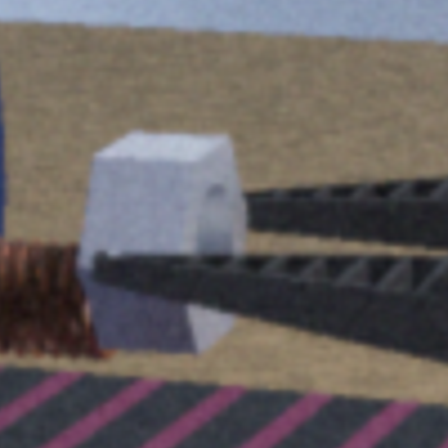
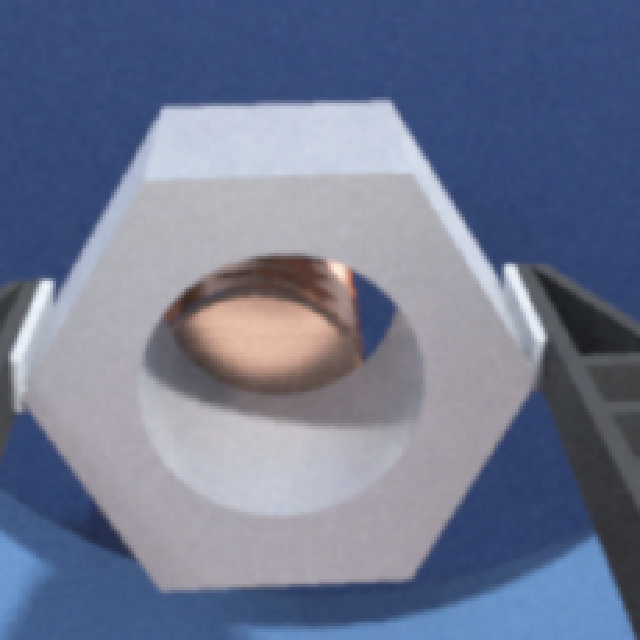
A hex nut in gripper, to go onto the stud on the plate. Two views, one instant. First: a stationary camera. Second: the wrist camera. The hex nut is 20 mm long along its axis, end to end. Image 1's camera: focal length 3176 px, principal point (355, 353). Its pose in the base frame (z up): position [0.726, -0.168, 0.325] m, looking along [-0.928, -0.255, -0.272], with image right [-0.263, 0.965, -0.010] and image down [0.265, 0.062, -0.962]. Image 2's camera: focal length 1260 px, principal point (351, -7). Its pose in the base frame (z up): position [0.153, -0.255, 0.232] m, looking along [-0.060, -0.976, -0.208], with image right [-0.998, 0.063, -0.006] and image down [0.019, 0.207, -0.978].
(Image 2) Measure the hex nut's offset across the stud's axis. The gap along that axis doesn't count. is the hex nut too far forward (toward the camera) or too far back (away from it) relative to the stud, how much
too far forward, 12 mm
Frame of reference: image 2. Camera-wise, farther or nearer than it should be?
Nearer
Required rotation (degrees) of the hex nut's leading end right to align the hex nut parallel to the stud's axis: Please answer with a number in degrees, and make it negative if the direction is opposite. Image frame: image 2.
0.0
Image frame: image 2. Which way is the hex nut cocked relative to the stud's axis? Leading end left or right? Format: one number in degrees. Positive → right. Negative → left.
0.0
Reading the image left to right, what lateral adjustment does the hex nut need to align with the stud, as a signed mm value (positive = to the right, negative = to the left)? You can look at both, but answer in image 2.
-3 mm
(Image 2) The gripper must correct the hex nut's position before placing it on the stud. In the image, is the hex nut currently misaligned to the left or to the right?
To the right
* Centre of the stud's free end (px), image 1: (111, 303)
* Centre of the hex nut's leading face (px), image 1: (115, 239)
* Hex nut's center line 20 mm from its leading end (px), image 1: (212, 245)
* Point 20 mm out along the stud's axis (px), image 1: (208, 309)
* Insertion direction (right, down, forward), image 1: [-0.96, -0.06, 0.26]
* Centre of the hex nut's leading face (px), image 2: (280, 285)
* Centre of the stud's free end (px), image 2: (255, 394)
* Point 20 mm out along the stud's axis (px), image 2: (253, 511)
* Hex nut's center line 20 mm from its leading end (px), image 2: (282, 385)
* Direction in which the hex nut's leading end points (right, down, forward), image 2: [-0.06, -0.21, 0.98]
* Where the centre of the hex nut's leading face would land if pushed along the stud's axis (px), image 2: (280, 284)
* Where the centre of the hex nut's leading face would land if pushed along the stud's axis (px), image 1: (114, 239)
